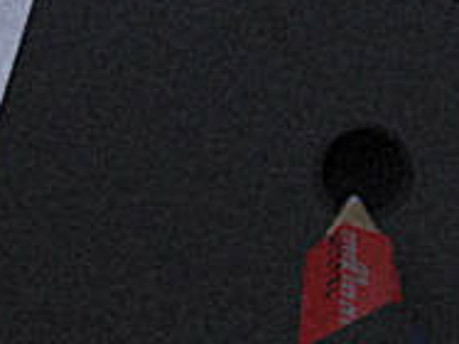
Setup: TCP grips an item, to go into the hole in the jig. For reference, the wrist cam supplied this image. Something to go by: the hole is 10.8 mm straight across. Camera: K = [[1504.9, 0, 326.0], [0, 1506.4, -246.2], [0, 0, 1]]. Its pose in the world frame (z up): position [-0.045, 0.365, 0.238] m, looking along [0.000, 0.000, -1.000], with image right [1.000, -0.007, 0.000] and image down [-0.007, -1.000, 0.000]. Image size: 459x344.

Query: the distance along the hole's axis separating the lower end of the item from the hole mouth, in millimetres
9 mm
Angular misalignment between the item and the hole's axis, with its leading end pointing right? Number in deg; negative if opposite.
1
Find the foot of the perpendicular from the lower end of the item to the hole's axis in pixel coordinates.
(365, 193)
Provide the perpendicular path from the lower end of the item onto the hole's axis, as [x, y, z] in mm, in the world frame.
[1.3, 0.9, 0.0]
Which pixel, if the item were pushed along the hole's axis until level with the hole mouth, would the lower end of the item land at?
(353, 179)
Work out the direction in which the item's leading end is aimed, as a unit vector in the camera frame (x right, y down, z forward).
[0.02, -0.03, 1.00]
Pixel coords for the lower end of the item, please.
(354, 200)
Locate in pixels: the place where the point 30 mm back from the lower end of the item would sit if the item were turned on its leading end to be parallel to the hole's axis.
(359, 288)
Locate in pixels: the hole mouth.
(363, 172)
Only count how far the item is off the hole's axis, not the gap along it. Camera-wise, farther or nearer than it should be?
Farther
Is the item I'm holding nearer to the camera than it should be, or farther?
It's farther than it should be.
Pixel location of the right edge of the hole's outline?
(405, 169)
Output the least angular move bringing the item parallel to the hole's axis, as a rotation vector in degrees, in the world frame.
[-2, 1, 0]
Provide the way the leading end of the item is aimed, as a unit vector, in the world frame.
[0.02, 0.03, -1.00]
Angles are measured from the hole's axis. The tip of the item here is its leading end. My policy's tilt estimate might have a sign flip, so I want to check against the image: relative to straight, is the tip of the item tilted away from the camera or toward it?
The tip is tilted toward the camera.
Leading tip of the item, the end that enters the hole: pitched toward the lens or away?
Toward the lens
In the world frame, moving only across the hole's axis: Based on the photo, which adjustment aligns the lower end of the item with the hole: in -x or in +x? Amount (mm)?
+x, 1 mm
